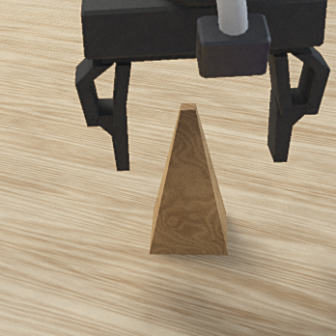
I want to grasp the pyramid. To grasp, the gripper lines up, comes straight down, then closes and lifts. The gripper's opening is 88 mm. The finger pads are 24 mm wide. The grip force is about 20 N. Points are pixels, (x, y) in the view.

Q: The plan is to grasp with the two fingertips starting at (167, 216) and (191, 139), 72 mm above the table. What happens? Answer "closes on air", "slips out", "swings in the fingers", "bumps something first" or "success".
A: bumps something first
